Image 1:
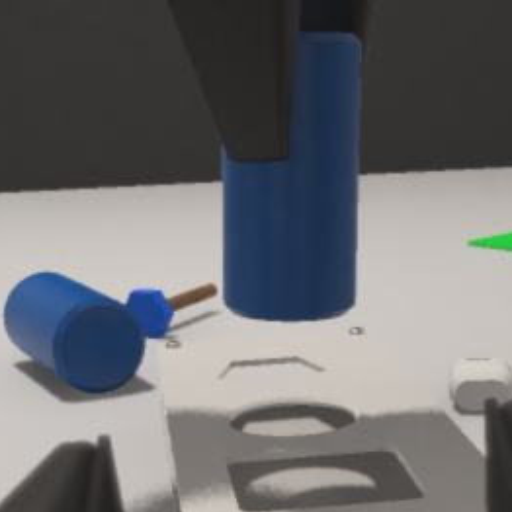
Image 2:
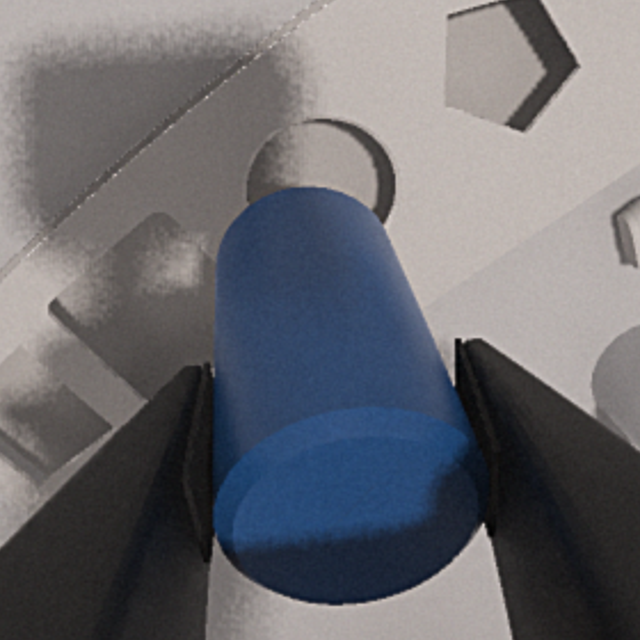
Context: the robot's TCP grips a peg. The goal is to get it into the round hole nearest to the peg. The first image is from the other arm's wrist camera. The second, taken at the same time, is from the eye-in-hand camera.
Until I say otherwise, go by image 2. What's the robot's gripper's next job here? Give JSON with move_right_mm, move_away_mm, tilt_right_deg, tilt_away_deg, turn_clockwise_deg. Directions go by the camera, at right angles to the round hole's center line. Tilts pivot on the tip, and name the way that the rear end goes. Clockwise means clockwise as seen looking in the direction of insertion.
{"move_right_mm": 5.4, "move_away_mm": -2.7, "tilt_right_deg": -2, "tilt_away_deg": -2, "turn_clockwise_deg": 0}
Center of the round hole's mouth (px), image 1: (292, 415)
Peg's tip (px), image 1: (289, 311)
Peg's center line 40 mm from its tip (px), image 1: (290, 134)
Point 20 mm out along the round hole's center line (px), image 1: (288, 335)
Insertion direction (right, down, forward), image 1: [0.05, 0.95, 0.32]
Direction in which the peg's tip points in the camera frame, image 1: [0.00, 0.96, 0.29]
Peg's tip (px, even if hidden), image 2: (304, 264)
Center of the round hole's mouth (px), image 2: (322, 192)
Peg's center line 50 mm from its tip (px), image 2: (343, 458)
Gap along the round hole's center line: 27.2 mm
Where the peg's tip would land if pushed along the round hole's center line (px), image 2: (298, 208)
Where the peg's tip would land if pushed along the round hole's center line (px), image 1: (294, 422)

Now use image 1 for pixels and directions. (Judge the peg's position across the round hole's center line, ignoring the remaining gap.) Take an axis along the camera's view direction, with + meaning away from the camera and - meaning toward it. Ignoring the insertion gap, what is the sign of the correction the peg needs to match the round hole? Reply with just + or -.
+
